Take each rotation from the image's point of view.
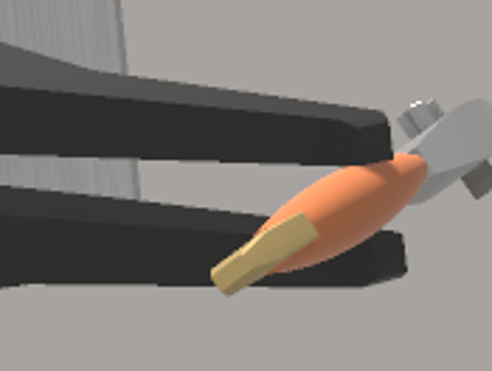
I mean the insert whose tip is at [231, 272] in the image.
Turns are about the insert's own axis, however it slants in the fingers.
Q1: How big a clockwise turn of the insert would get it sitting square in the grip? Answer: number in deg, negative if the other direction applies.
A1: 30
